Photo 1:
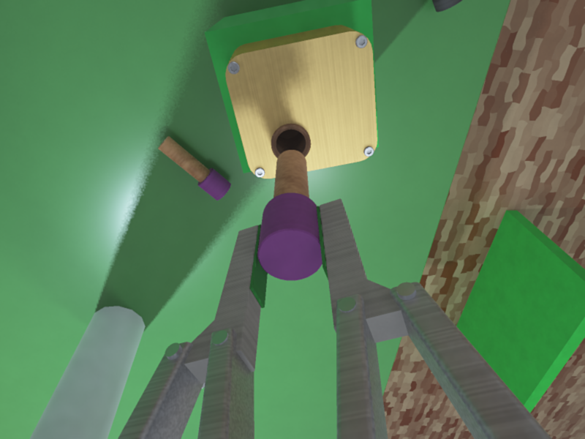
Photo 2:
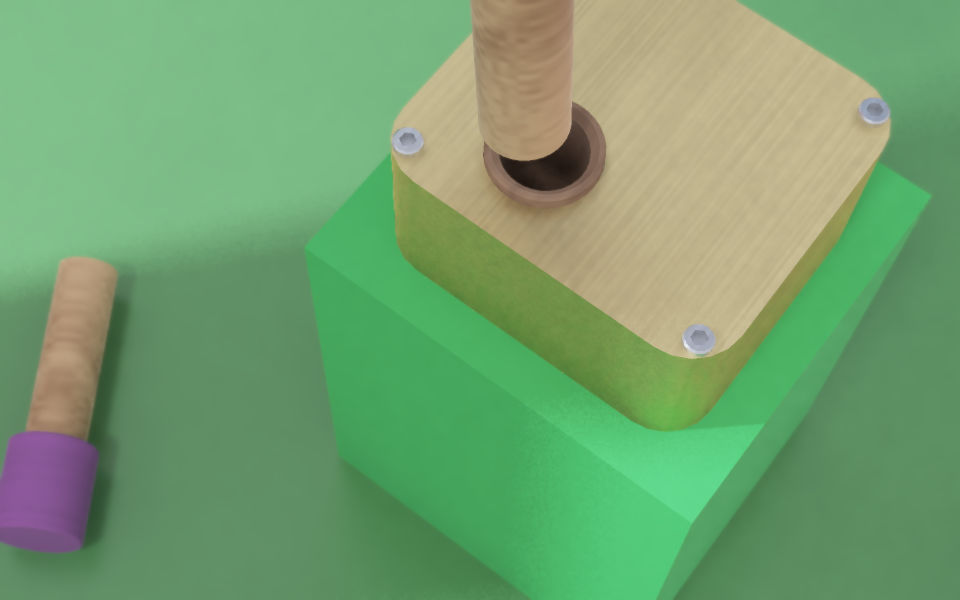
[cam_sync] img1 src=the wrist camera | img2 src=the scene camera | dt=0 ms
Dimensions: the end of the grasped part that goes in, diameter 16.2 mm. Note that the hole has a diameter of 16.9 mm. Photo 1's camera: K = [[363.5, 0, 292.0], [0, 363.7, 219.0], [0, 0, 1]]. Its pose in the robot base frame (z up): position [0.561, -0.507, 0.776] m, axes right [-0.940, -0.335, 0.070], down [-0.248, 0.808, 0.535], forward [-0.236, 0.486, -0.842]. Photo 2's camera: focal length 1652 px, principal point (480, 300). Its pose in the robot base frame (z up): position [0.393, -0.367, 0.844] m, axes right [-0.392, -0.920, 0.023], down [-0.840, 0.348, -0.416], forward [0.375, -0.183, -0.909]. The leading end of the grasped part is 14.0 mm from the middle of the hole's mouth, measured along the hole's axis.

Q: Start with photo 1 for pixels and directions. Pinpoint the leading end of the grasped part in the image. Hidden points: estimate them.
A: (291, 164)

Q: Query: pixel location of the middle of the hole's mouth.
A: (291, 144)

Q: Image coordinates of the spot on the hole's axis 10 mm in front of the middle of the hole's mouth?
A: (292, 151)

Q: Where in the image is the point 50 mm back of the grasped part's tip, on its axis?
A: (291, 214)

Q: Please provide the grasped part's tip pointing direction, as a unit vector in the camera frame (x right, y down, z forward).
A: [0.00, -0.55, 0.84]

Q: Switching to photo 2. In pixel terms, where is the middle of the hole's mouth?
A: (545, 146)

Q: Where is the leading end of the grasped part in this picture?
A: (524, 120)

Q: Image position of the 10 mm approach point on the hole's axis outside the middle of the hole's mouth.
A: (548, 117)

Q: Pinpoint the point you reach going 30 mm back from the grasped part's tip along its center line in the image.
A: (522, 15)

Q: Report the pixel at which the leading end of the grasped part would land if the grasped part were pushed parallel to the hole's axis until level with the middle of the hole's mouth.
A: (521, 160)

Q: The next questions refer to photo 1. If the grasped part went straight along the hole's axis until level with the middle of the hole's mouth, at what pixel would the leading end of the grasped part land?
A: (289, 153)

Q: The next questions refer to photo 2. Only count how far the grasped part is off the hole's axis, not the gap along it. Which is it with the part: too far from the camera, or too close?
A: Too close to the camera, 4 mm.

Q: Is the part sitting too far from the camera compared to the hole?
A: No

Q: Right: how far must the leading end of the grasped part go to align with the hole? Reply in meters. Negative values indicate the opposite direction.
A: 0.004

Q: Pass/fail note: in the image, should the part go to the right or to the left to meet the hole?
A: To the right

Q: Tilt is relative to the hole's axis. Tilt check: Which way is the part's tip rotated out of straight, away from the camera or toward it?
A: The tip is rotated 2° toward the camera.

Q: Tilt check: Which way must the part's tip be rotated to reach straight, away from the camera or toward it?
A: The tip must be rotated 2° away from the camera.

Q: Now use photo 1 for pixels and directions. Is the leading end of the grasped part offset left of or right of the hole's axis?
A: Left
